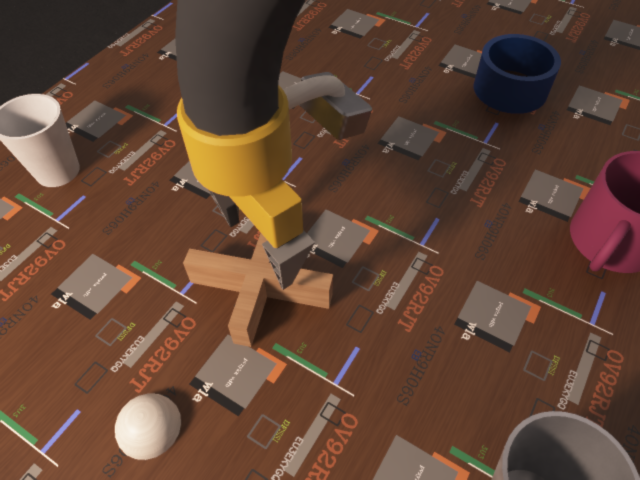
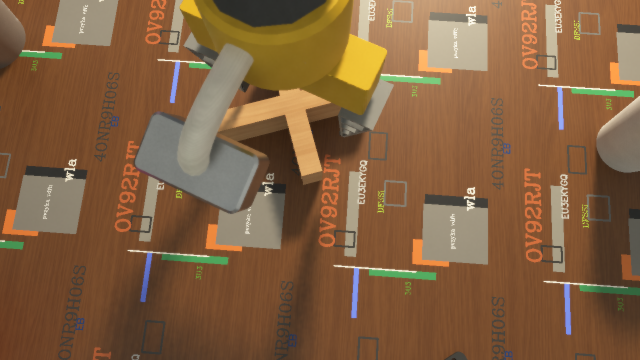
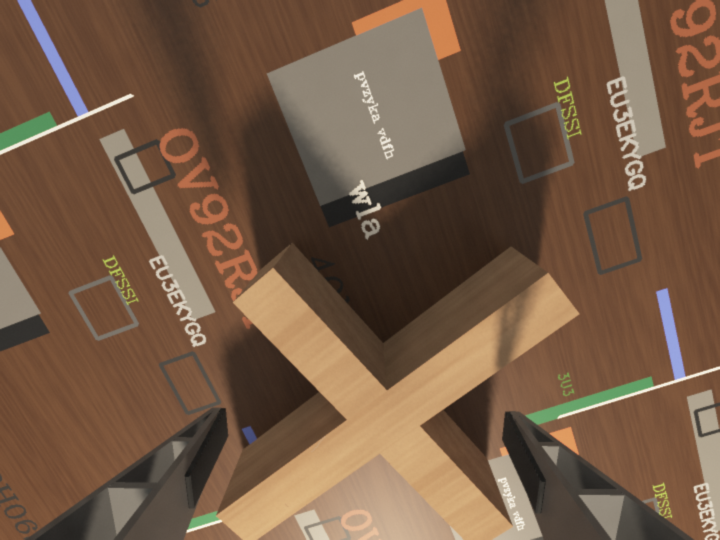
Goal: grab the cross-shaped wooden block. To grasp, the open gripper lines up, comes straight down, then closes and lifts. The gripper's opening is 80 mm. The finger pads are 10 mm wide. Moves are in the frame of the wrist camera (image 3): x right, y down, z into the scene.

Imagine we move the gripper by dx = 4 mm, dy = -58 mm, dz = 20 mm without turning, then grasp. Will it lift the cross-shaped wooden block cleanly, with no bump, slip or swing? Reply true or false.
false
